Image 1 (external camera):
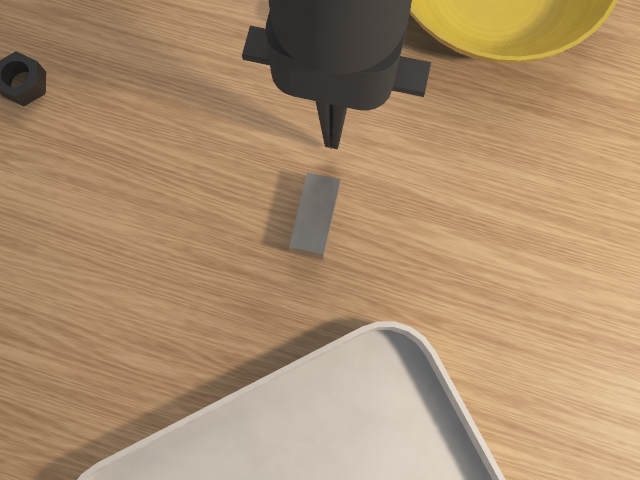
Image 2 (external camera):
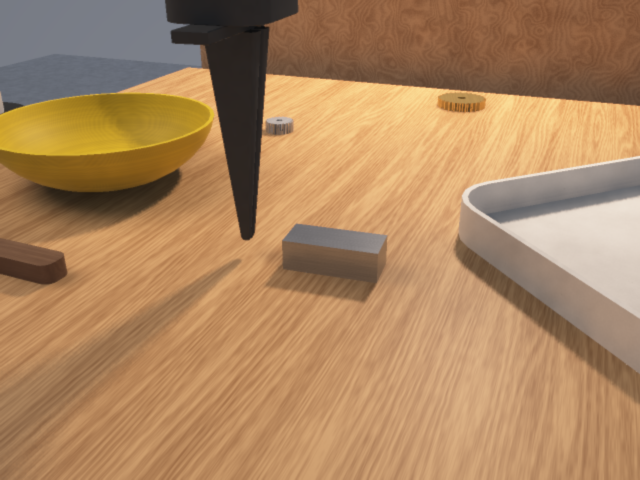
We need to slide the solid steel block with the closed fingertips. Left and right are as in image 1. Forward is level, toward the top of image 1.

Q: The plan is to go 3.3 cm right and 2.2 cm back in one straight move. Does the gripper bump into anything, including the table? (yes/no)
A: no
